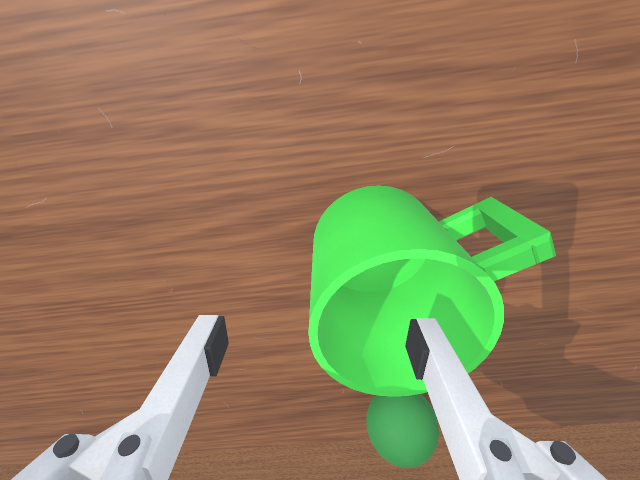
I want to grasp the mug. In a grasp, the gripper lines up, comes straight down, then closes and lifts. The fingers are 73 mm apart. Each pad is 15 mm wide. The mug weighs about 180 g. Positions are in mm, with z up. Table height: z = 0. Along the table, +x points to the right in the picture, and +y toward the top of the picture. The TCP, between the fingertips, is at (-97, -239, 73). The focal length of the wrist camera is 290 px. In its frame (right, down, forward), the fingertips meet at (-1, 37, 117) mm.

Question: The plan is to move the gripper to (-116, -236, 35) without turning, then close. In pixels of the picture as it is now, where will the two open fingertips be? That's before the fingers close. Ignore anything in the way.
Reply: (211, 272) and (353, 274)

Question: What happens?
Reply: It's held firmly, and lifts cleanly.

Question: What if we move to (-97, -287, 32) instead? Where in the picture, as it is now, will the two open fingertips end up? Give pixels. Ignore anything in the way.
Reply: (258, 340) and (378, 342)

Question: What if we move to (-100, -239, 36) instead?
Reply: (243, 277) and (383, 280)

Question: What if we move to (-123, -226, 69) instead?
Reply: (159, 298) and (343, 300)

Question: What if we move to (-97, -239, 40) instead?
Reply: (246, 282) and (390, 284)

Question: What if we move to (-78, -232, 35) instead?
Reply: (284, 265) and (427, 267)

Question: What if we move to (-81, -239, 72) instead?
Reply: (268, 328) and (448, 330)

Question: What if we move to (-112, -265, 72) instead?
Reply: (204, 371) and (367, 373)

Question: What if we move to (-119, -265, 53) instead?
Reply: (202, 340) and (346, 343)
